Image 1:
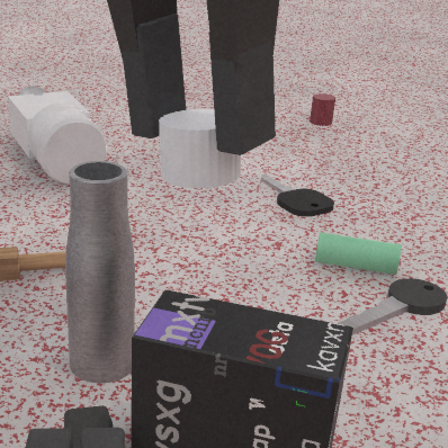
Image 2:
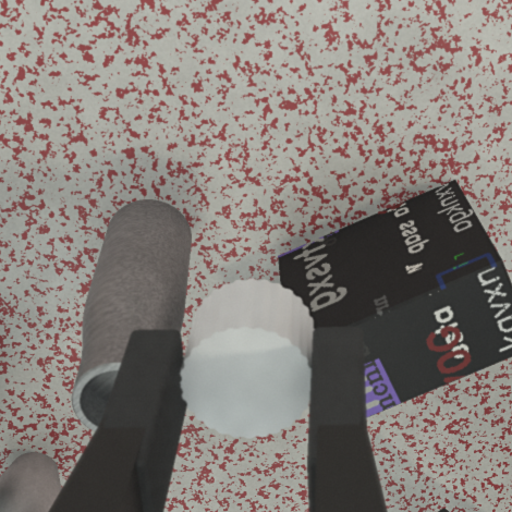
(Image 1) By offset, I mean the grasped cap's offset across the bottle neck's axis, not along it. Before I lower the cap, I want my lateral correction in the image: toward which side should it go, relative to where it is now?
The left.

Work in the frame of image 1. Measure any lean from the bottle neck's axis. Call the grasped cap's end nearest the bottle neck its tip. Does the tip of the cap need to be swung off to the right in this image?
No.

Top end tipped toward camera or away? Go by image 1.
away

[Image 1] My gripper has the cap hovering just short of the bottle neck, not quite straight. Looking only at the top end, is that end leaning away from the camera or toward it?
Away from the camera.

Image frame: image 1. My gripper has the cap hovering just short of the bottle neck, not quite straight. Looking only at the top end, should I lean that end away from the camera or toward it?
Toward the camera.

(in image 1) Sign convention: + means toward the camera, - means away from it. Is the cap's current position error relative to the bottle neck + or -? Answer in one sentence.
The error is +.

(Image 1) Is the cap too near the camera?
Yes

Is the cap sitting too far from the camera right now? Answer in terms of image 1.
No
